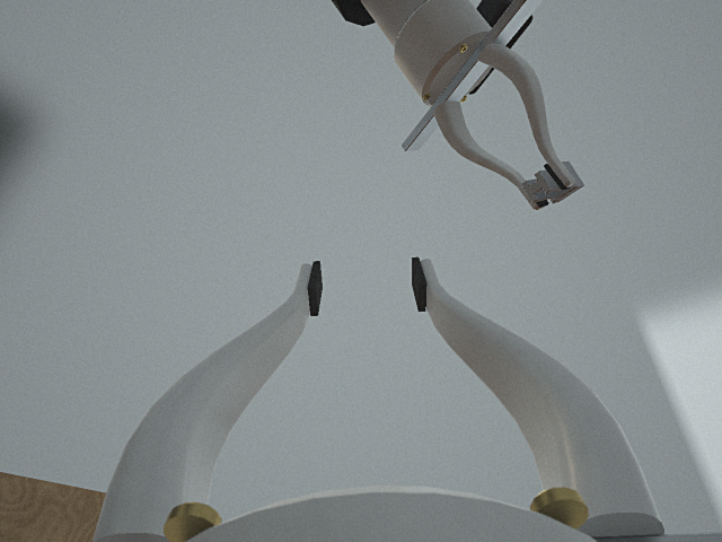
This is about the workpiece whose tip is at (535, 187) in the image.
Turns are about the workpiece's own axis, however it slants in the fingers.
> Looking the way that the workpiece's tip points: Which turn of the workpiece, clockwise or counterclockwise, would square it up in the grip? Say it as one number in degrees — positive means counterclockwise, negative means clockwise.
-4
